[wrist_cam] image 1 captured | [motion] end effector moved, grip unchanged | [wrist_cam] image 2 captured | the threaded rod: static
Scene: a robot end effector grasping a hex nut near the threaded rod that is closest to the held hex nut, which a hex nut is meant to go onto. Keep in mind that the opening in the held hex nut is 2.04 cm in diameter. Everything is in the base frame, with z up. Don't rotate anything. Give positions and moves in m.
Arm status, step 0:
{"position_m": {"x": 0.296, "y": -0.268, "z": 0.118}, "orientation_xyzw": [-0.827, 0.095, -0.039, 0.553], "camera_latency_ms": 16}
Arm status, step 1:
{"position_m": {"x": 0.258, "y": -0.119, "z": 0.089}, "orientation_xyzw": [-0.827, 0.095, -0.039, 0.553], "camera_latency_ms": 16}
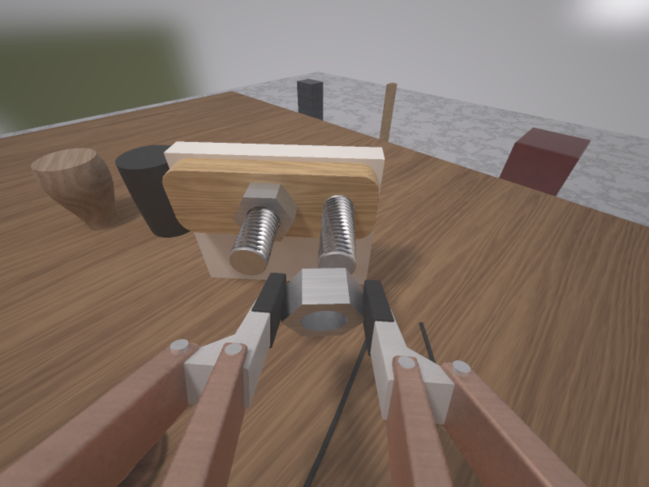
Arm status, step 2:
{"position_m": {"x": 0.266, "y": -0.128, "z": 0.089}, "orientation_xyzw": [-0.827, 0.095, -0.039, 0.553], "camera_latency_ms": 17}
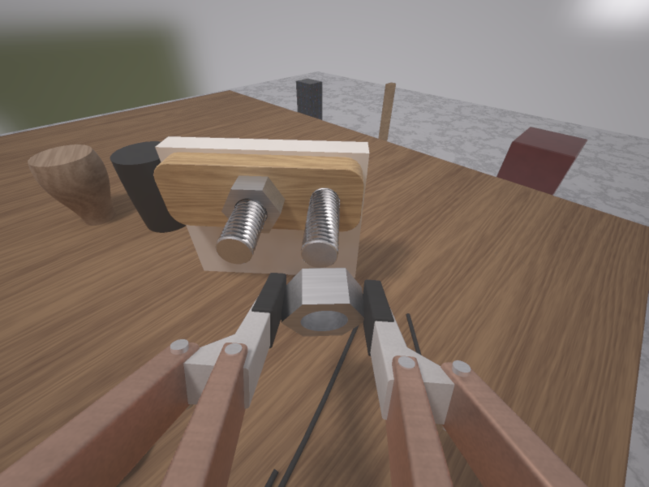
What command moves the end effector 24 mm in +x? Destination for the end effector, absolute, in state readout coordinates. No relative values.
{"x": 0.290, "y": -0.128, "z": 0.089}
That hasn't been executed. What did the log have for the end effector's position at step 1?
{"x": 0.258, "y": -0.119, "z": 0.089}
